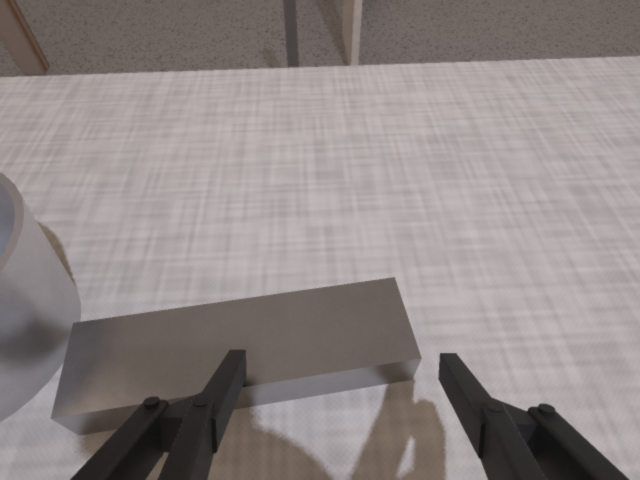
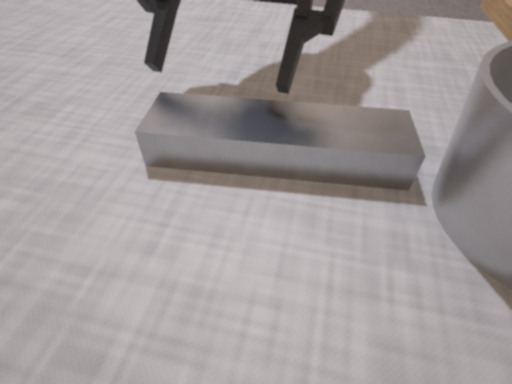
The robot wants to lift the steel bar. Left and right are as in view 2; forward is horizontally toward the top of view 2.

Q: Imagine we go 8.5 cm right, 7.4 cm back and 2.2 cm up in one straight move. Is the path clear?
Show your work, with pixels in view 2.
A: Path of the gripper's tip: (214, 78) to (407, 116)
Height above the table: 3.6 cm to 5.8 cm
After 8.3 cm, a finger hits the pan at (485, 55).
Answer: No.
